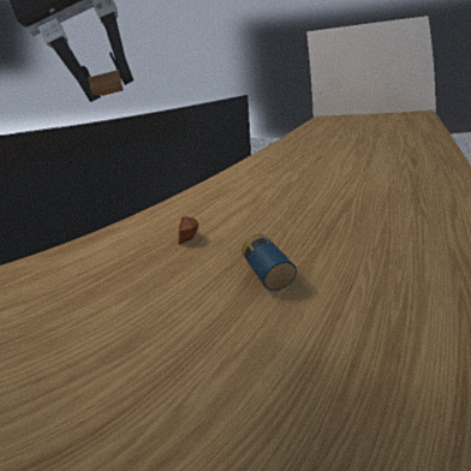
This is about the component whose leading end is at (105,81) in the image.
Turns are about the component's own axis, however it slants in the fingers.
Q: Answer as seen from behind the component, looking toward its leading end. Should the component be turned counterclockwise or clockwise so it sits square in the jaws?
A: clockwise
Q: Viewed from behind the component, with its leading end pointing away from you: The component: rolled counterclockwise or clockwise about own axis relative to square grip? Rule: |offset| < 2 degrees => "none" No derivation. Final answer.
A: counterclockwise
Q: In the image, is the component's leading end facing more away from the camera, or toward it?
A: toward
